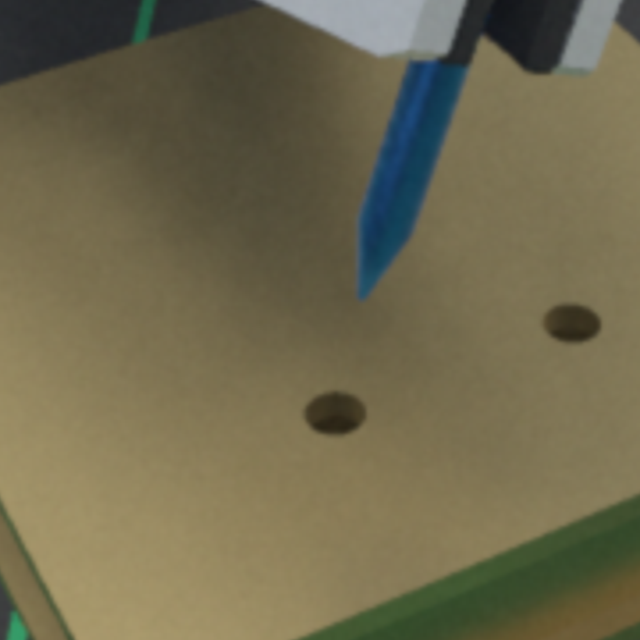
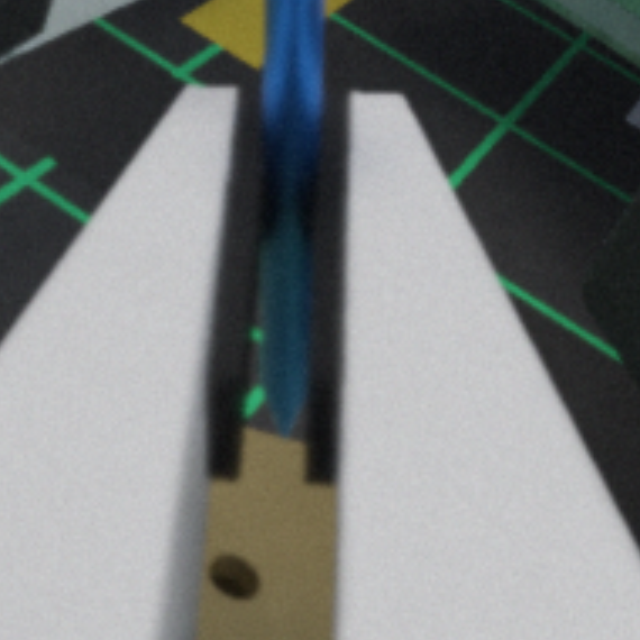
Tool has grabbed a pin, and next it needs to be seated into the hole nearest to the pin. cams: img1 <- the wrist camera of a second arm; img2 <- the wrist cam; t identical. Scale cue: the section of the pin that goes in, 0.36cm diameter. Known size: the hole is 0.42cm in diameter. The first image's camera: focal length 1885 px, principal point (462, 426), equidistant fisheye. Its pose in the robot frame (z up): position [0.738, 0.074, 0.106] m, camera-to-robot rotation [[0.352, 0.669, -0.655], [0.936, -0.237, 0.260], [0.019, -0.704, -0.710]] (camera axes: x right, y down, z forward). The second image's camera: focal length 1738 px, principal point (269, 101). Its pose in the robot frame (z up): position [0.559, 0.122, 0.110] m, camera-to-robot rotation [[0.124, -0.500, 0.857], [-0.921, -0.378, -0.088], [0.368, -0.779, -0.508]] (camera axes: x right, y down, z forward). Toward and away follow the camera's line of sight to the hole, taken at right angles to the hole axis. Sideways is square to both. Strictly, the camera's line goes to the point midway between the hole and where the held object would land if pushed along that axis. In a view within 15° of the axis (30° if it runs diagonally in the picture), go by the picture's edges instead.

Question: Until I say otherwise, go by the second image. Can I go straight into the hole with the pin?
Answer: Not yet. Tilt the pin's rear end 18° to the right and 11° away from the viewer, pivoting on its tip. Move the pin 2 mm to the right and 2 mm toward the viewer. Then push it straight in.
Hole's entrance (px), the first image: (335, 413)
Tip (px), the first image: (361, 298)
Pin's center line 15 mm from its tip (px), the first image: (433, 81)
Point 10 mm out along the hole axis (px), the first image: (330, 301)
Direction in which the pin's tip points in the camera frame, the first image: [-0.30, 0.81, 0.50]
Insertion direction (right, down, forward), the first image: [-0.02, 0.70, 0.71]
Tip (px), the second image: (284, 436)
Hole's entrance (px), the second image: (234, 576)
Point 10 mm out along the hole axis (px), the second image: (284, 487)
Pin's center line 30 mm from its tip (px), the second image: (292, 101)
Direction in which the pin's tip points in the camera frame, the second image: [-0.01, 0.80, 0.60]
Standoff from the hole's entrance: 12 mm
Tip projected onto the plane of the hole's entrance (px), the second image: (224, 545)
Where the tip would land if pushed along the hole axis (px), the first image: (364, 435)
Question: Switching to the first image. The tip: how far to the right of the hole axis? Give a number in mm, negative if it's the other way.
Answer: 2
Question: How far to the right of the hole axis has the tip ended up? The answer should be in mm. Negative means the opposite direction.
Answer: 2
